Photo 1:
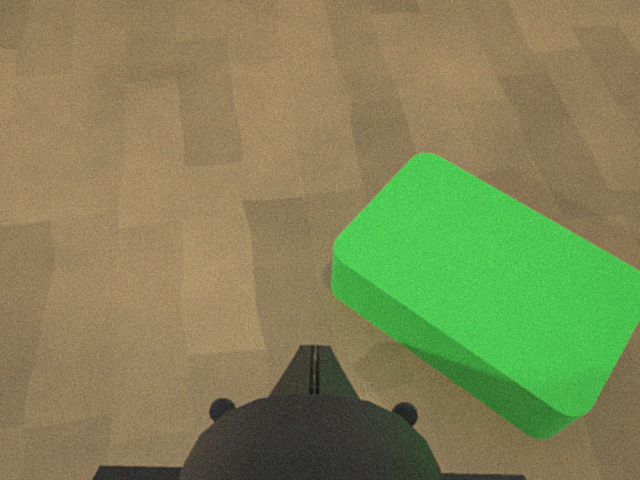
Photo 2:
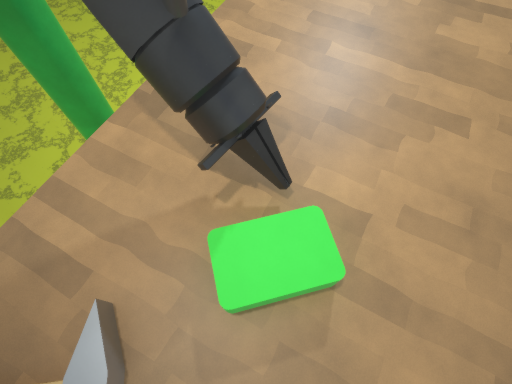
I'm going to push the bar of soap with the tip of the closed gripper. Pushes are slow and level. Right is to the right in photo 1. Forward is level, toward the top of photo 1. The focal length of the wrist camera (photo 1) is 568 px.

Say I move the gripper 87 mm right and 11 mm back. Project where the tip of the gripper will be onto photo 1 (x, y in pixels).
(611, 395)

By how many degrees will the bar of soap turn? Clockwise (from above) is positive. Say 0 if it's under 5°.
-18
